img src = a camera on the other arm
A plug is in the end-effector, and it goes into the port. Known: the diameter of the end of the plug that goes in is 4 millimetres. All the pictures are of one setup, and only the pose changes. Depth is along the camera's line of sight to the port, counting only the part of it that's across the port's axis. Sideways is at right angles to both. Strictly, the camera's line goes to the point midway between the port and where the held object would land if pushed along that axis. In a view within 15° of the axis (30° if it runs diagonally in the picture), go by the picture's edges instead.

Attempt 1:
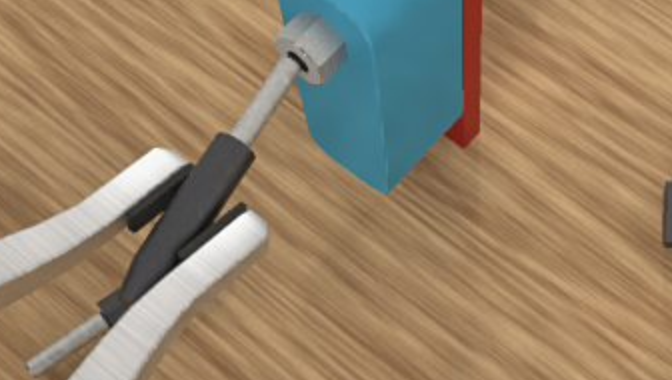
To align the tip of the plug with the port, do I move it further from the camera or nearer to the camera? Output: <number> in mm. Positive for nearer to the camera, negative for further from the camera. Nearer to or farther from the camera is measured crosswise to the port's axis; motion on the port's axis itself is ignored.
-1
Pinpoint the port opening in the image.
(298, 61)

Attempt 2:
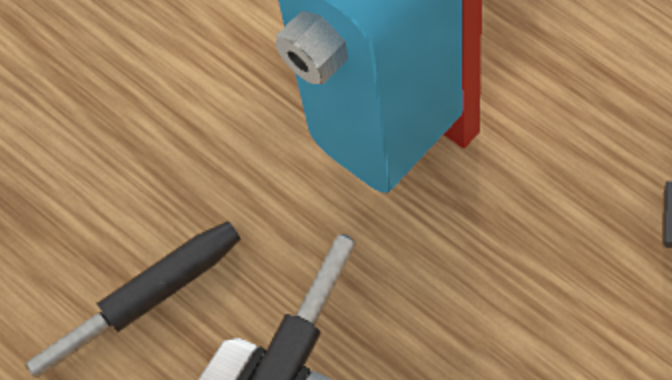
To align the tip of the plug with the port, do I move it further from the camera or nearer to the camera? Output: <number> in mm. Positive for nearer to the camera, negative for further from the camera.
20
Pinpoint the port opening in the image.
(298, 61)

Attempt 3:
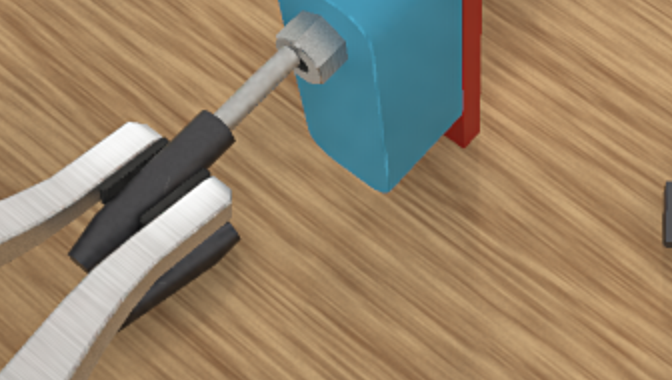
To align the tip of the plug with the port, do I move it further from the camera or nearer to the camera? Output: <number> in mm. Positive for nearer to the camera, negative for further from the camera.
-3
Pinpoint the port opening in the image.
(298, 61)

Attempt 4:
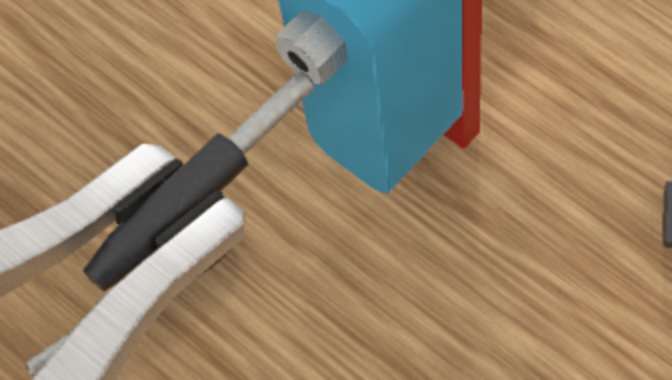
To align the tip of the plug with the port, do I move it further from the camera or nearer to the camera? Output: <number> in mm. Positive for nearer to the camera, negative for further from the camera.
2
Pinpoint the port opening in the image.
(298, 61)

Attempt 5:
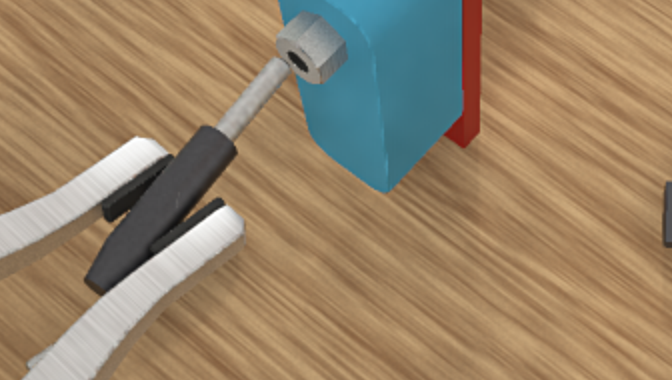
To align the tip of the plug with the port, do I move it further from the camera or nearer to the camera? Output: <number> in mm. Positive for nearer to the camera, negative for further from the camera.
-1
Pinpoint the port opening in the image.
(298, 61)

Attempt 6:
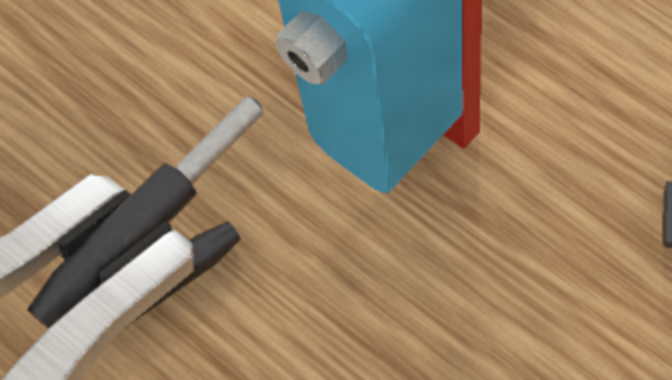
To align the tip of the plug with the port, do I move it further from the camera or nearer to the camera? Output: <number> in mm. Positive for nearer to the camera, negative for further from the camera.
0
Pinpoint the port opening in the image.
(298, 61)

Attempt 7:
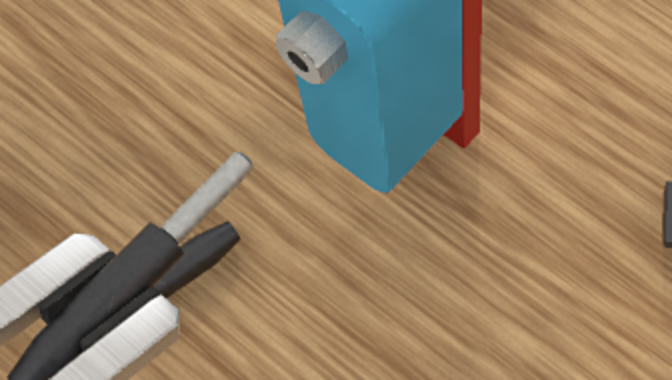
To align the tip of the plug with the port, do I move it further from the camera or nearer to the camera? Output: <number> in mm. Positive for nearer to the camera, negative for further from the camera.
-6
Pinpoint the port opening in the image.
(298, 61)
